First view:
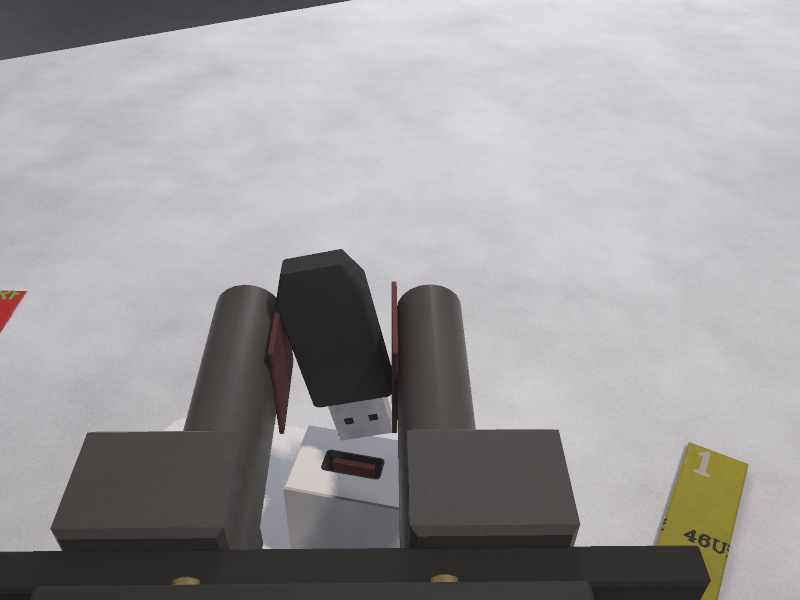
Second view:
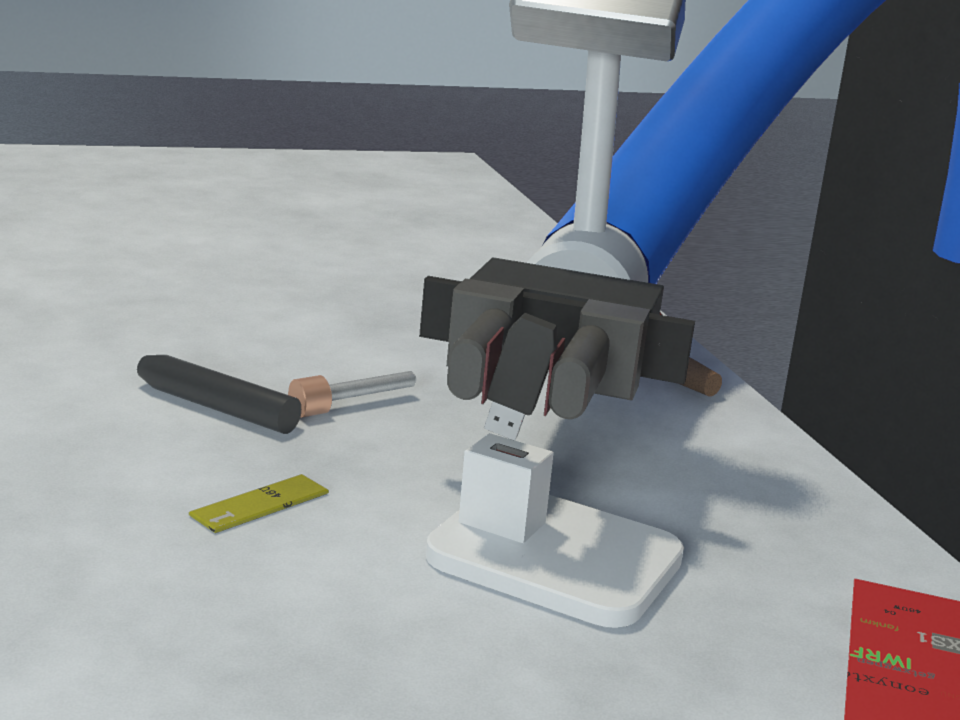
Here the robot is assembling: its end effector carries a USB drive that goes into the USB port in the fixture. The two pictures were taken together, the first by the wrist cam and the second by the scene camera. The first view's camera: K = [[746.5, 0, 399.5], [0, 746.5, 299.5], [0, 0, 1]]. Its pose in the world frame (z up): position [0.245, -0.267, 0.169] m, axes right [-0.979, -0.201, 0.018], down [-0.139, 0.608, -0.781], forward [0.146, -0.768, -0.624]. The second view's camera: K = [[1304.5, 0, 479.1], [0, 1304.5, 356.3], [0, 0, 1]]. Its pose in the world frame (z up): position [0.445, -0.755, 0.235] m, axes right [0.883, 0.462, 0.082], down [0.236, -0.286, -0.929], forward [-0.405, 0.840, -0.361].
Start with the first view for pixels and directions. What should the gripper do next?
Tilt the USB drive's tail end 13° right and 3° toward the camera, pivoting on its tip. Twist it 13° clockwise, as seen from its tail end. Move the USB drive 3 mm left and 3 mm toward the camera. Then push it straight in.
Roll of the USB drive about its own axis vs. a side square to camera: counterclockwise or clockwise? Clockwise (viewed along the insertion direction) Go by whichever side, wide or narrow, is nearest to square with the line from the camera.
Clockwise
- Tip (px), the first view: (367, 429)
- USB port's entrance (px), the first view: (353, 464)
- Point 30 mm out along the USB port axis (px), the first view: (349, 366)
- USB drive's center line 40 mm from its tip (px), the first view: (319, 283)
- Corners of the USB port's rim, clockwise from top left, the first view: (328, 450), (383, 460), (378, 478), (322, 468)
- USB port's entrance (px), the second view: (509, 450)
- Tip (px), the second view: (500, 432)
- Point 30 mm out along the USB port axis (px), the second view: (517, 372)
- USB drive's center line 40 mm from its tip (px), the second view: (534, 334)
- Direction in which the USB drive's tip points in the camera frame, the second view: [-0.28, 0.86, 0.44]
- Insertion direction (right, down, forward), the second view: [-0.08, 0.93, 0.36]
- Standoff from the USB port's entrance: 8 mm
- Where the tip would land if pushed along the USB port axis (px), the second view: (498, 452)
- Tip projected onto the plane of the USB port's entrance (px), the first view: (367, 453)
